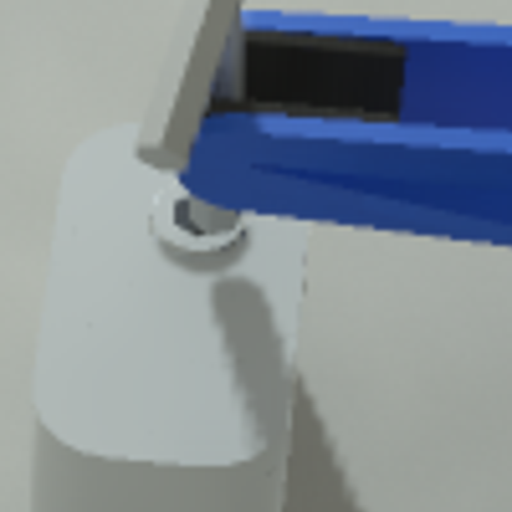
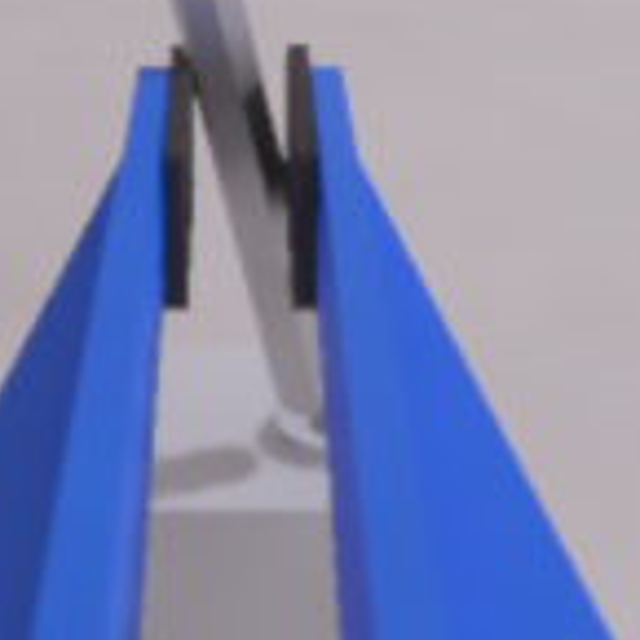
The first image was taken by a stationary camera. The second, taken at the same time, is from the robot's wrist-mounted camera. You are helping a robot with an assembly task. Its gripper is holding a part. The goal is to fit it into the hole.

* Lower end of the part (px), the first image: x=216, y=213
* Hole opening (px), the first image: x=198, y=214
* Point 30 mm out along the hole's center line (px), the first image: x=208, y=46
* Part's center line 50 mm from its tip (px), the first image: x=212, y=14
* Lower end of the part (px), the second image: x=310, y=400
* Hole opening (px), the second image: x=333, y=418
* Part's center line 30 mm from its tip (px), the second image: x=233, y=105
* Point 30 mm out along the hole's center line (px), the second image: x=340, y=125
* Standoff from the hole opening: 3 mm
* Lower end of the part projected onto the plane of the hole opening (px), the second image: x=310, y=430
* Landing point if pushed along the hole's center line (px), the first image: x=215, y=231
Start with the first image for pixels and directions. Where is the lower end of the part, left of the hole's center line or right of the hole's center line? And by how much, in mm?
Right, 2 mm
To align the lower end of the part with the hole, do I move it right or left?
Left
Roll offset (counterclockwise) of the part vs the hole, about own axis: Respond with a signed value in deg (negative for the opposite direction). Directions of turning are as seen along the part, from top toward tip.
-11
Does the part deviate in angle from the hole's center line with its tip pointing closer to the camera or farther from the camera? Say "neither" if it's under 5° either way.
Farther
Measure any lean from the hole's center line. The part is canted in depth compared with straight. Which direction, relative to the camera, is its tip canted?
Away from the camera
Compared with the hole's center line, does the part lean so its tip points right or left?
Right
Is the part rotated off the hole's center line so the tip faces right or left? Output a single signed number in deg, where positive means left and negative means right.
-2
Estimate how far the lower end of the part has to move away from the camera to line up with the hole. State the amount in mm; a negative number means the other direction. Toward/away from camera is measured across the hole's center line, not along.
+2
